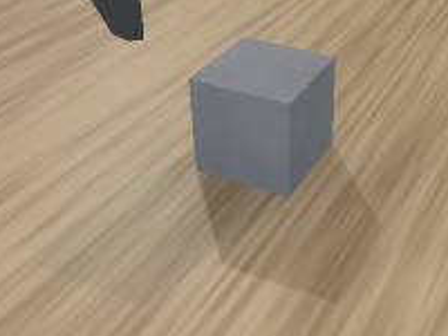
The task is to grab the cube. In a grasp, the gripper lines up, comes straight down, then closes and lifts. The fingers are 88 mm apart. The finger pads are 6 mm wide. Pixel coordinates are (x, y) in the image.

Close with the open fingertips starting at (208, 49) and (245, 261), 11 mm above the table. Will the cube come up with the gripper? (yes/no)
no
